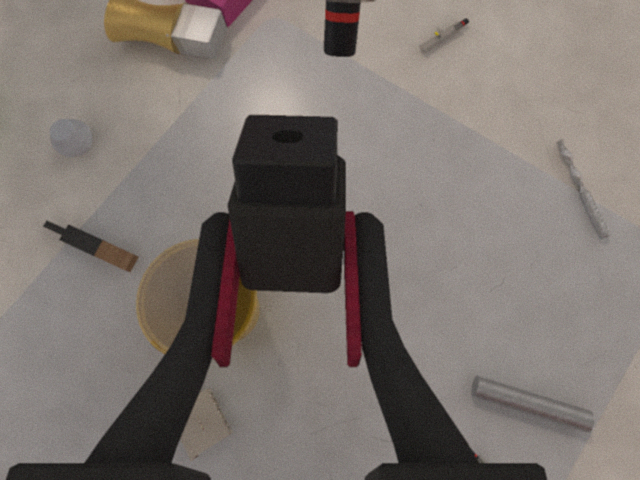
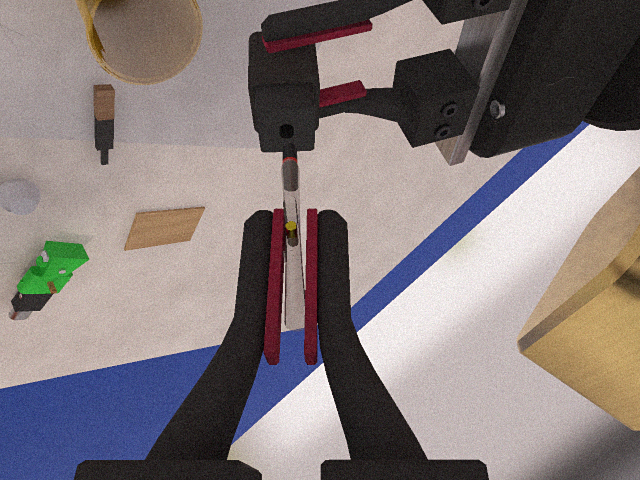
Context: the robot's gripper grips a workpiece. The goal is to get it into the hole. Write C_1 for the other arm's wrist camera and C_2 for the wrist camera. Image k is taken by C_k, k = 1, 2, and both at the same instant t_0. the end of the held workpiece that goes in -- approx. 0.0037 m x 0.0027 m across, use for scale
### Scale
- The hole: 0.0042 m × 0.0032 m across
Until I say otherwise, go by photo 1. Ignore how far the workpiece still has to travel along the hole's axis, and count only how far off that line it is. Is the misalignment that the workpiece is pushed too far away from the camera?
No

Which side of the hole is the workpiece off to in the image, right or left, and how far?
Right, 6.3 mm

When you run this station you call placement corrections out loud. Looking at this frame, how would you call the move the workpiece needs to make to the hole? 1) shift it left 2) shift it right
1
